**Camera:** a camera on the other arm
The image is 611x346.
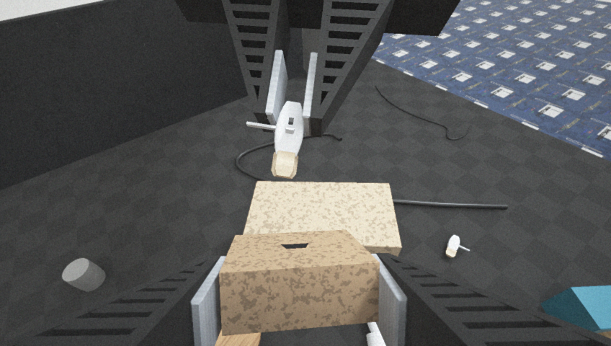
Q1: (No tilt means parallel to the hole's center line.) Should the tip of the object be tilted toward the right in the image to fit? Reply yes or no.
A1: yes

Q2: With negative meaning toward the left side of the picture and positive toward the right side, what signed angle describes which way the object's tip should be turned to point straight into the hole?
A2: +9°

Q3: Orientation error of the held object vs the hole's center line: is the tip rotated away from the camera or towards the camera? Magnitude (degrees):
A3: Towards, 16 deg

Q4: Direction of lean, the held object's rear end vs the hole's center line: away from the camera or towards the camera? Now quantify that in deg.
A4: Away, 16 deg

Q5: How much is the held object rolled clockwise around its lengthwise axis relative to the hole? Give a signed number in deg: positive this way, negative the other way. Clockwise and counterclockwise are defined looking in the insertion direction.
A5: 2

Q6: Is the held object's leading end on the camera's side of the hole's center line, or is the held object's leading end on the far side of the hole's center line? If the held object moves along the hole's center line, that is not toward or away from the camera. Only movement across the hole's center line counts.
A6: Far side
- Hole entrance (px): [295, 246]
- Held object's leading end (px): [283, 176]
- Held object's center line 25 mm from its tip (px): [293, 106]
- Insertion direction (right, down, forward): [0.02, 1.00, 0.09]
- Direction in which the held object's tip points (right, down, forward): [-0.13, 0.97, -0.20]
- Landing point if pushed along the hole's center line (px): [284, 238]
